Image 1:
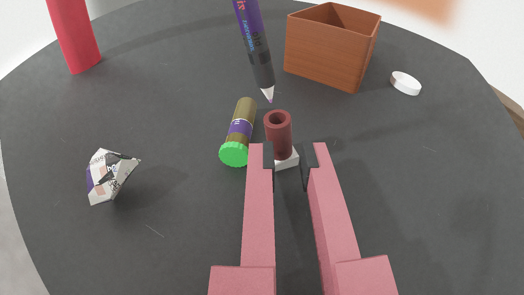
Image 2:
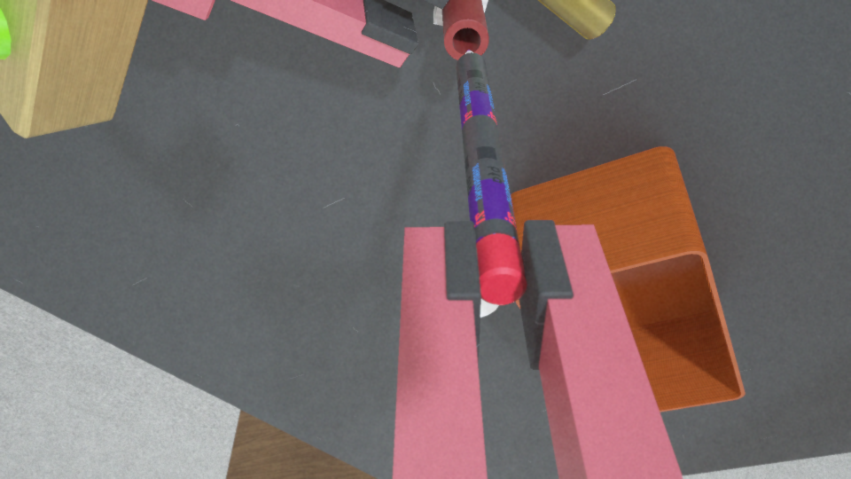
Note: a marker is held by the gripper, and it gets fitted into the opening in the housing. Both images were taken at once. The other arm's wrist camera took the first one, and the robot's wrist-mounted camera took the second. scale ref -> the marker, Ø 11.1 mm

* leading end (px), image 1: (271, 102)
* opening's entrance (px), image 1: (277, 118)
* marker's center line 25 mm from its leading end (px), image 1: (262, 68)
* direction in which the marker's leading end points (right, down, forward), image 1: [0.20, 0.58, 0.79]
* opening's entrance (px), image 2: (466, 41)
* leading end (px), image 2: (468, 51)
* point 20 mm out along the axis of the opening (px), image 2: (469, 64)
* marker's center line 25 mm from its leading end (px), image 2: (472, 77)
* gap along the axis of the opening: 15.1 mm
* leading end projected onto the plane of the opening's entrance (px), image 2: (466, 34)
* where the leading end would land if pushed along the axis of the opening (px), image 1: (273, 120)

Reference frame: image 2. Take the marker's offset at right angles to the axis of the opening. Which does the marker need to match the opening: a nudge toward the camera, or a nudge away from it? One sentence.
It needs a nudge away from the camera.

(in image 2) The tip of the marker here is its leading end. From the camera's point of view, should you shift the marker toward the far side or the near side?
The far side

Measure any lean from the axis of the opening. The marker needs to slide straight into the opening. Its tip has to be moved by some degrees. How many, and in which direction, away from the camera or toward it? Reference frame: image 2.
5.6 degrees, toward the camera.

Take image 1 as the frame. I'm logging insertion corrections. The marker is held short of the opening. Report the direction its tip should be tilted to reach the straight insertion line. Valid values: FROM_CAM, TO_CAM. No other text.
TO_CAM
